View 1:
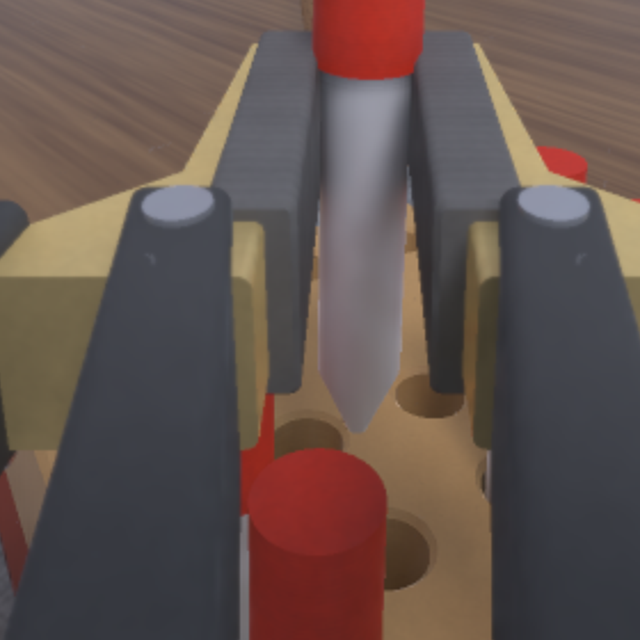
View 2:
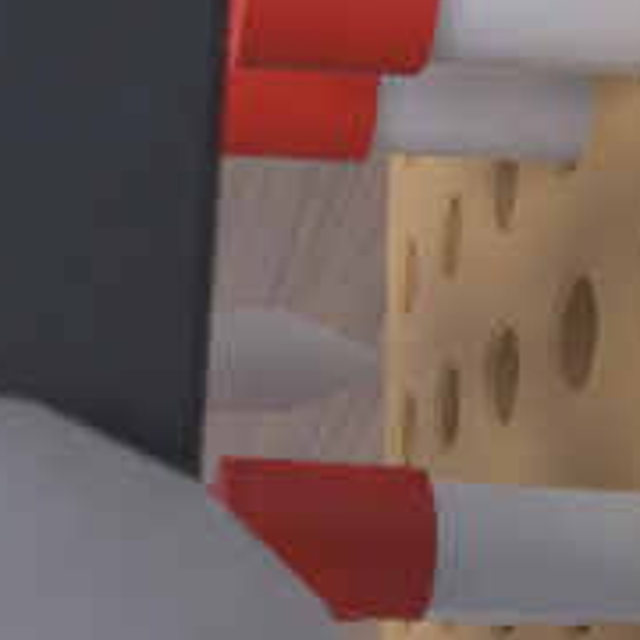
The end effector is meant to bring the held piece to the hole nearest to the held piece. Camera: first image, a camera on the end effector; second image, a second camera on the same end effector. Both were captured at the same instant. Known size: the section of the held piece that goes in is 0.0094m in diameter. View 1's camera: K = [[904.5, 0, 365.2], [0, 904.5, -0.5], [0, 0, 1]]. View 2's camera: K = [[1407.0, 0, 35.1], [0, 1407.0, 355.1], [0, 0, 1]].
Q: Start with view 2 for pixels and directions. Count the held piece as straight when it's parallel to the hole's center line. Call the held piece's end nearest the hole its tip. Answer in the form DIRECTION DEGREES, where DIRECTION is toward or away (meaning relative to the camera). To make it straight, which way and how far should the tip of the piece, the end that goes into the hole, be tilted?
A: toward 2.5

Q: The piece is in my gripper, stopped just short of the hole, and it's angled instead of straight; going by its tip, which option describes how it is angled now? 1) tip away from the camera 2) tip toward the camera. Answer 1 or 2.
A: 1

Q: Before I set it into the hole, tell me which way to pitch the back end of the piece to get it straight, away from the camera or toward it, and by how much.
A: Away from the camera by 2.5°

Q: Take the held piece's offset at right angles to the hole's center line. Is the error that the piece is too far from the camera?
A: Yes

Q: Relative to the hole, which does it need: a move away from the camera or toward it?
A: toward

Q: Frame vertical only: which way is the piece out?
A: Toward the bottom

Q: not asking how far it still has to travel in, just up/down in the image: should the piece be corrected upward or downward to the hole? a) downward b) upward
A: b

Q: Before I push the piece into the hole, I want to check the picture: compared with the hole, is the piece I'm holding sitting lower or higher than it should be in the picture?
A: lower
